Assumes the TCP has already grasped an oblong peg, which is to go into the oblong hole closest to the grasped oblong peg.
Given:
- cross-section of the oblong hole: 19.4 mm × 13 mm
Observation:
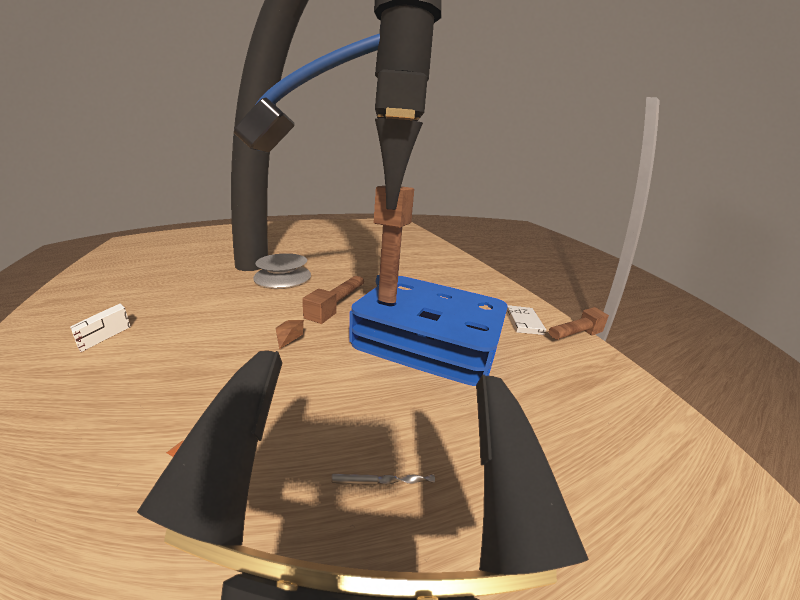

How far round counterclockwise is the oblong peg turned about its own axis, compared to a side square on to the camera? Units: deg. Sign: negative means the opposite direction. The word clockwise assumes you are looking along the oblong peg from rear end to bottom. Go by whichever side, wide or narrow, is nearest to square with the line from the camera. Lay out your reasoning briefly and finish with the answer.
Across its bottom, its midline runs from (379, 298) to (394, 302)
Square to the camera, that would run from (378, 299) to (395, 300)
So it's rolled about 24° clockwise
=> -24
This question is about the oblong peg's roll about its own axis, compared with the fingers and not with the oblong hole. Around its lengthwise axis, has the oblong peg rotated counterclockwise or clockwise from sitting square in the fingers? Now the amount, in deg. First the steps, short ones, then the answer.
Across its bottom, its midline runs from (379, 298) to (394, 302)
Square in the fingers, that would run from (378, 299) to (395, 300)
So it's rolled about 25° clockwise
=> clockwise, 25°
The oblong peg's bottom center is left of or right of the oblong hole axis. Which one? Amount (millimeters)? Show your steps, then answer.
Bottom at (387, 300), oblong hole at (386, 302)
Gap along the axis ≈ 1.8 mm
Pushed straight in, it lands at (386, 302)
Its miss has a component of 0.5 px right
Scale that way ≈ 1.07 px/mm
Offset = 0.5 / 1.07 = 0.5 mm
=> right, 0.5 mm
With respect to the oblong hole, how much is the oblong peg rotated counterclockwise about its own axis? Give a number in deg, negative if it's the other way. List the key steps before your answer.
Across its bottom, its midline runs from (379, 298) to (394, 302)
Matched to the oblong hole, that would run from (379, 298) to (394, 302)
So it's rolled about 0°
=> 0
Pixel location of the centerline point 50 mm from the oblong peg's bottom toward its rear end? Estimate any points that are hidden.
(390, 248)
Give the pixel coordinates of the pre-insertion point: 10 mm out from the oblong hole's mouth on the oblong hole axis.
(387, 292)
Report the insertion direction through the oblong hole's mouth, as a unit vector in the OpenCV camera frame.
[-0.08, 0.90, 0.42]
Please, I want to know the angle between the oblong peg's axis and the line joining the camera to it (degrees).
65°
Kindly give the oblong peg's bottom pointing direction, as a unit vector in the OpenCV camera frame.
[-0.08, 0.90, 0.42]
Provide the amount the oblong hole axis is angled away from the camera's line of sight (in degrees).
65°
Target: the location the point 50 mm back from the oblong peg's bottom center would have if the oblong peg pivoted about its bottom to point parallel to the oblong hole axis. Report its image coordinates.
(391, 248)
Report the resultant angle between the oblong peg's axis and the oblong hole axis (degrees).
0°
